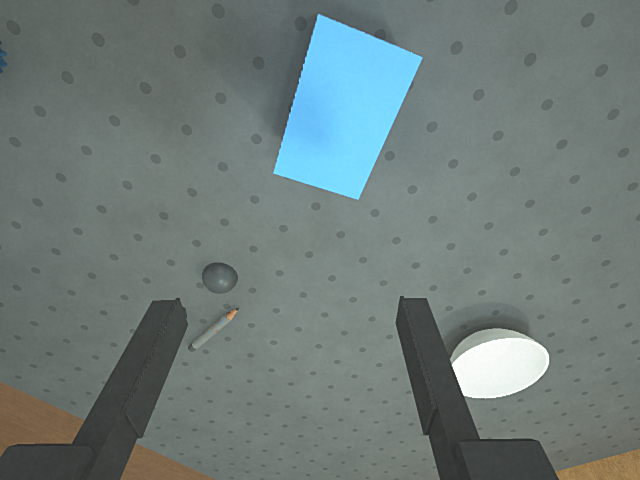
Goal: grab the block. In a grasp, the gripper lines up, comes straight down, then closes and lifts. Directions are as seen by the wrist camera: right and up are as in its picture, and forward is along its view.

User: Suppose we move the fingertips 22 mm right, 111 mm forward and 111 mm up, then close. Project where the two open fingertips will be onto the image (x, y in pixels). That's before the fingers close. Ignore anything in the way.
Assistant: [281, 113] and [392, 112]

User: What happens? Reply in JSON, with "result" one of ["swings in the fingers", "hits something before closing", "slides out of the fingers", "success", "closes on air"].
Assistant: {"result": "success"}

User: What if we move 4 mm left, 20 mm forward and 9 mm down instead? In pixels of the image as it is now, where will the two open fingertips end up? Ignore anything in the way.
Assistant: [195, 322] and [377, 320]

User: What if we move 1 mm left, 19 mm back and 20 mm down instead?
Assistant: [156, 394] and [410, 391]

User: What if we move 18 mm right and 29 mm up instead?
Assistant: [235, 228] and [448, 226]

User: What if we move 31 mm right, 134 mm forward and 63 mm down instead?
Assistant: [297, 358] and [397, 357]

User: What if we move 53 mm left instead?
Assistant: [32, 311] and [245, 309]

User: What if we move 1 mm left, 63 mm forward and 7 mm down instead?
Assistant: [229, 300] and [368, 298]

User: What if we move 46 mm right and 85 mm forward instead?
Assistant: [316, 281] and [441, 280]
